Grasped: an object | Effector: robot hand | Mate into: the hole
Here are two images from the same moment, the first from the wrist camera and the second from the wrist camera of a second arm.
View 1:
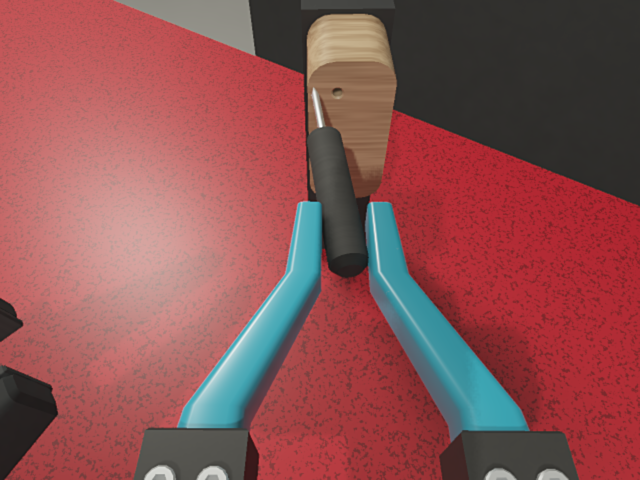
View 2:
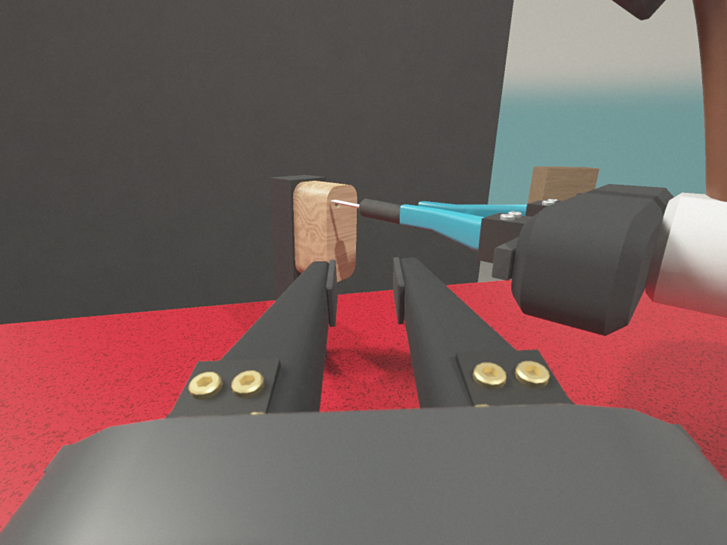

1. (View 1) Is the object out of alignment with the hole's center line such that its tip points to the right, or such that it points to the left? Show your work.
Tip at [313, 87]
50 mm back along its center line: [338, 210]
If it were straight, that would be at [316, 204]
The difference has a component of 21.4 px to the right
At about 3.87 px/mm, that's 21.4 / 3.87 = 5.5 mm
Its tail end leans asin(5.5 / 50) = 6° that way, so its tip points to the left
Answer: left

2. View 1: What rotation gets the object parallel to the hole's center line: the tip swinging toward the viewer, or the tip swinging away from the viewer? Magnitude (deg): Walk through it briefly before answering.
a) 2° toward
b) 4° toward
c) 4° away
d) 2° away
If it were straight, the object would be seen about 34° from end-on
It's seen about 38° from end-on
Its tail end leans 38 - 34 = 4° away from the viewer, so its tip points toward the viewer
Answer: c

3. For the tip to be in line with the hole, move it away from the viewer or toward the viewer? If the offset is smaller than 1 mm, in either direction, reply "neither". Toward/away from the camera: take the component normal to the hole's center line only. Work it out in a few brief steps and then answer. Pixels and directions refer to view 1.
View 1: tip at [313, 87], hole at [337, 93]
View 2: tip at [331, 200], hole at [337, 204]
Let g be the gap along the axis, d the offset away from view 1's camera, and s the offset to the right in view 1
s ≈ -7.6 mm
In view 1 it looks -2.4 mm out along the axis: 0.58 g + 0.82 d + 0.03 s = -2.4
In view 2 it looks -1.7 mm across the axis (down is positive): 0.96 d - 0.26 s = -1.7
Solving: g = 1.7 mm, d = -3.8 mm
Answer: away
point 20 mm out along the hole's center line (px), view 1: [340, 132]
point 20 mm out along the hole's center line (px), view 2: [362, 208]
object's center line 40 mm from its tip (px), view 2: [389, 212]
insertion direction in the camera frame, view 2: [-0.79, -0.22, 0.58]
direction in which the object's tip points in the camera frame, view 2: [-0.85, -0.25, 0.47]
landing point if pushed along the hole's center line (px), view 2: [328, 200]
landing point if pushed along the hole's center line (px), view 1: [313, 84]
